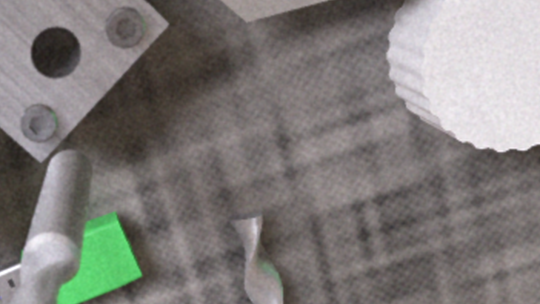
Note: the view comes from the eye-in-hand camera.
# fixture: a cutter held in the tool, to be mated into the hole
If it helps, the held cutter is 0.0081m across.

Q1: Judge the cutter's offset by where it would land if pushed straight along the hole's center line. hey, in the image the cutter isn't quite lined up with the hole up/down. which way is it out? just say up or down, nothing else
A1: down

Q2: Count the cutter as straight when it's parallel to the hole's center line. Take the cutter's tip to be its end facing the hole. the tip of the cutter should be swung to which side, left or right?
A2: left

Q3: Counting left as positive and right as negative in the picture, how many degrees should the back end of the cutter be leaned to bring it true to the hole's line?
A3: -4.4°

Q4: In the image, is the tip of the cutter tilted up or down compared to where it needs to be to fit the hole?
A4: up

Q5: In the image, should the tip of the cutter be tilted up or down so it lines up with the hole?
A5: down

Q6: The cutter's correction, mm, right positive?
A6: -3.4 mm
